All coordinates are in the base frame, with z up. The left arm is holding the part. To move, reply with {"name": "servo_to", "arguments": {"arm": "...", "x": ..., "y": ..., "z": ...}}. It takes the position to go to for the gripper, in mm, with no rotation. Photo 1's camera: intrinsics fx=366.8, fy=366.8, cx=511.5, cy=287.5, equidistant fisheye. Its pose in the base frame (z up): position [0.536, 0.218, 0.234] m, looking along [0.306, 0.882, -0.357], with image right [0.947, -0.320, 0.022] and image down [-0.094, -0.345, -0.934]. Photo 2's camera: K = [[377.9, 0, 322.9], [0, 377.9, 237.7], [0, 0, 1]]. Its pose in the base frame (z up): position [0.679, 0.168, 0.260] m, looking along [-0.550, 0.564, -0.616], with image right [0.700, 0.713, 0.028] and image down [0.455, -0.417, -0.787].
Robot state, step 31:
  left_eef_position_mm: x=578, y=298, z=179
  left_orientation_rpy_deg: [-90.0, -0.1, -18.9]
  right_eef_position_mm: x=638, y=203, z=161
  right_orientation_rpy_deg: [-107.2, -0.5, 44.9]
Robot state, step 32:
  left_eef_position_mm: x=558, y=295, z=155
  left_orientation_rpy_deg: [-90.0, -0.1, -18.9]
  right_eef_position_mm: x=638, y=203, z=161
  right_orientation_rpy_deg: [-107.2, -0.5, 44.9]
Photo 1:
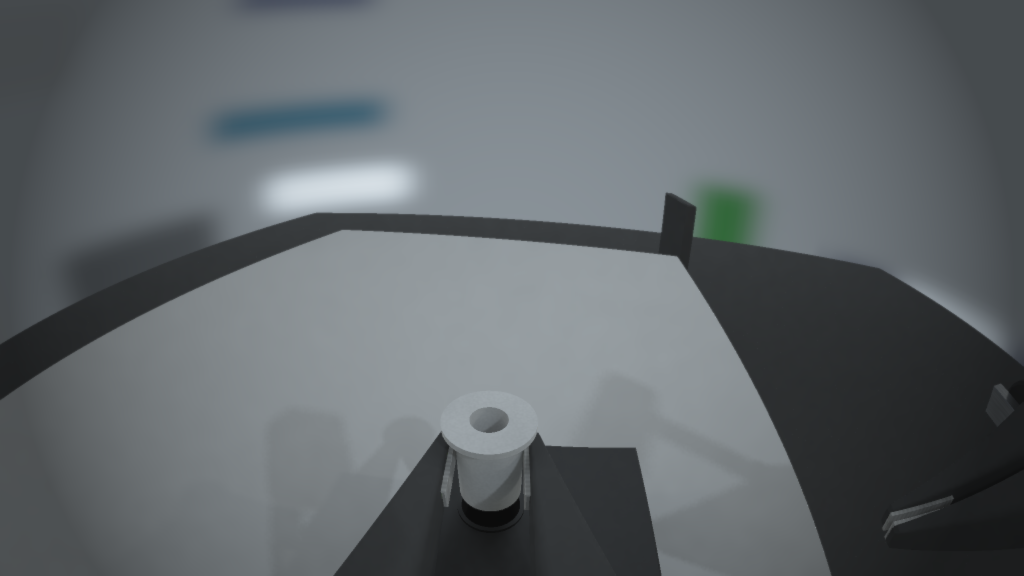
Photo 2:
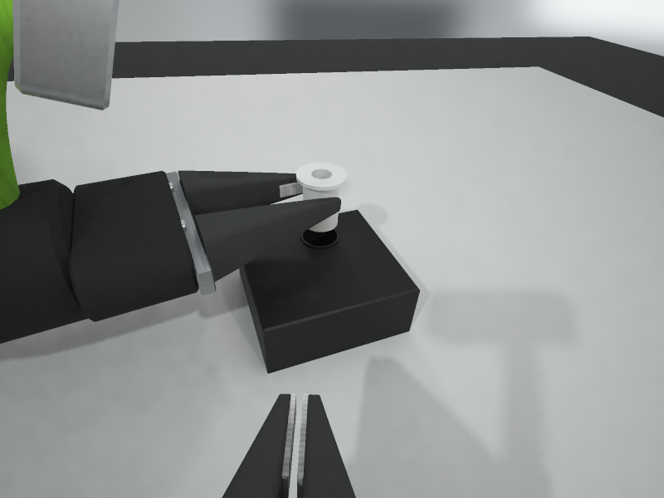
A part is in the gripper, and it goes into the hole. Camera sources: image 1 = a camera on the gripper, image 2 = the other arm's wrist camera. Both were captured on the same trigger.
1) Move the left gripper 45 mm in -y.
{"name": "servo_to", "arguments": {"arm": "left", "x": 558, "y": 250, "z": 155}}
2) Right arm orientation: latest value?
[-107.2, -0.5, 44.9]
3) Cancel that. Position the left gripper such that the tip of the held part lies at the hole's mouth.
{"name": "servo_to", "arguments": {"arm": "left", "x": 558, "y": 295, "z": 145}}
